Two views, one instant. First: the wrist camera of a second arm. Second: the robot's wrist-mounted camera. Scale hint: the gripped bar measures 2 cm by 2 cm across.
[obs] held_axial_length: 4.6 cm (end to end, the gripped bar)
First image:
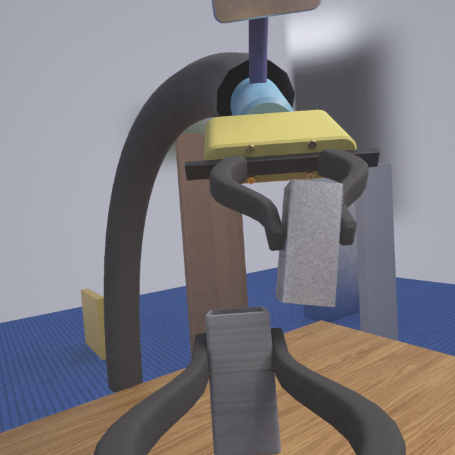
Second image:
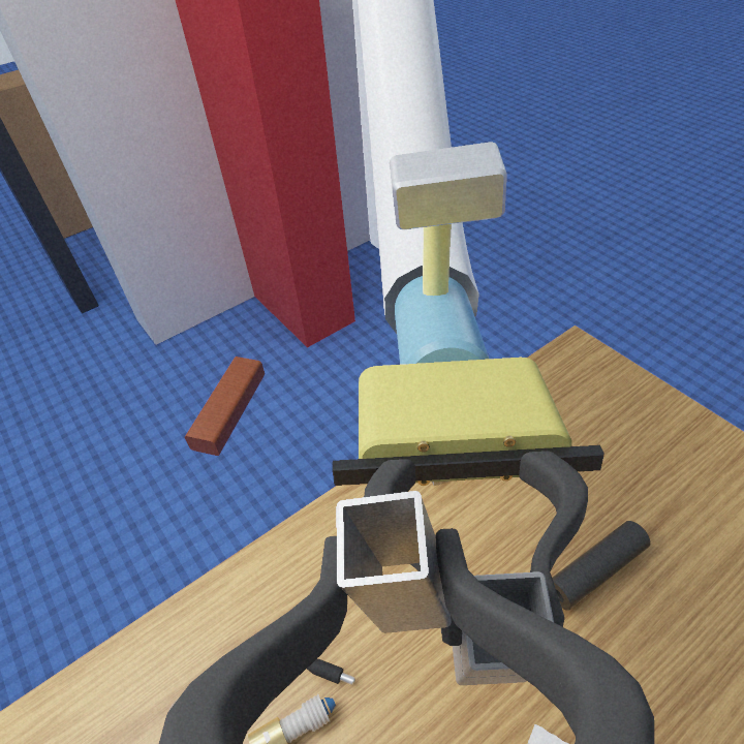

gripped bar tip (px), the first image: (303, 301)
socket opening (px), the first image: (236, 310)
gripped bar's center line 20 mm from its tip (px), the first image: (307, 251)
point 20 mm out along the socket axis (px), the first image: (233, 262)
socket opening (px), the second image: (508, 619)
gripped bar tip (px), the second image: (412, 593)
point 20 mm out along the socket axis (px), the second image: (520, 604)
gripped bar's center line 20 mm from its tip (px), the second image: (400, 572)
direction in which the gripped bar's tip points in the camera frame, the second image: [0.21, 0.56, 0.80]
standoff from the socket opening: 2.3 mm
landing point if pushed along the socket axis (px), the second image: (412, 594)
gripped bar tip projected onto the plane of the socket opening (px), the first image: (303, 307)
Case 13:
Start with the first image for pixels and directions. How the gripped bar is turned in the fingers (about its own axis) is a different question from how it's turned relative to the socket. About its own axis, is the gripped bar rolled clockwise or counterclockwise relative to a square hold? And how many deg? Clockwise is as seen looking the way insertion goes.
0 deg
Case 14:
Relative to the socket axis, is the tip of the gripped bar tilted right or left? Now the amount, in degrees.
left, 10 deg
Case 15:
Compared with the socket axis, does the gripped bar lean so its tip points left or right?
left
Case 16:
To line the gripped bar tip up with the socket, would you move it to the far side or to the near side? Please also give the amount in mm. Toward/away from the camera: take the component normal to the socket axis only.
far side, 5.5 mm
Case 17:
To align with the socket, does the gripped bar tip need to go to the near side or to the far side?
far side
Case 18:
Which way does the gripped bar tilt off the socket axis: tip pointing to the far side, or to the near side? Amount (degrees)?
far side, 3 deg
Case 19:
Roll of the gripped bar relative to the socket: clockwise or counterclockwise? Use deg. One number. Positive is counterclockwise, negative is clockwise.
1
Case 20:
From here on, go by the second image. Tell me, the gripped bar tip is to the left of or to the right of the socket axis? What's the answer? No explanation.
left
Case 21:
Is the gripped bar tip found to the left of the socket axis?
yes
